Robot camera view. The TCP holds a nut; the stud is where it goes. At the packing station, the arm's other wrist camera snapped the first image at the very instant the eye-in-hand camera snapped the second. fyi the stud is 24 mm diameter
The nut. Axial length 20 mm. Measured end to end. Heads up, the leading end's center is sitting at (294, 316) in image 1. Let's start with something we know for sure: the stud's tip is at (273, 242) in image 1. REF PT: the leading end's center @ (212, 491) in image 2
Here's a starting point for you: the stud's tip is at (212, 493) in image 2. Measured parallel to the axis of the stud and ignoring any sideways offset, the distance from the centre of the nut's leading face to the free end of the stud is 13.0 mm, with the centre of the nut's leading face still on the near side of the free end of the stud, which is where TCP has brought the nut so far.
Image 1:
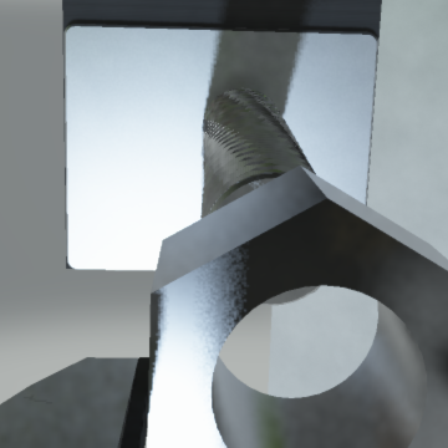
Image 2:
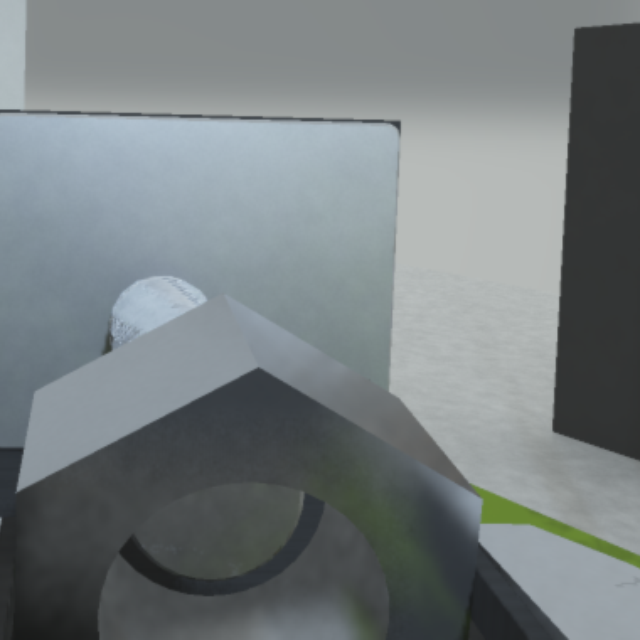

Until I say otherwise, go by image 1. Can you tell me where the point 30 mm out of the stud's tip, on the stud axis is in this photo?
(301, 344)

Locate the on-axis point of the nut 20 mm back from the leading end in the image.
(319, 389)

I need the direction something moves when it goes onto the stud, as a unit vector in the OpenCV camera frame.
[-0.04, -0.18, 0.98]

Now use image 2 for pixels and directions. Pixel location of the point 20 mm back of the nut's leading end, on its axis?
(243, 615)

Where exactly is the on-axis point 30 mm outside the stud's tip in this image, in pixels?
(256, 639)

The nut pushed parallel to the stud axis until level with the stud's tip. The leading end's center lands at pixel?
(198, 446)

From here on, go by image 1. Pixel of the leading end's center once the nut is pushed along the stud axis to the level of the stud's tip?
(282, 276)

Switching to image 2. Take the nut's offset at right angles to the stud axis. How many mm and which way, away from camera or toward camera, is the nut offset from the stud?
6 mm toward the camera.

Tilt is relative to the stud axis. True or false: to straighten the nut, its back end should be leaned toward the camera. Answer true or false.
true

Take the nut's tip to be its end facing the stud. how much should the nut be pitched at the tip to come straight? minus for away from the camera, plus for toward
-5.5°

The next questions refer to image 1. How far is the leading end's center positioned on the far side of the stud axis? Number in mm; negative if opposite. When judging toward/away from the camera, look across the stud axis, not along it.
6

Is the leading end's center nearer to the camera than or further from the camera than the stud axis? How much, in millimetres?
further, 6 mm
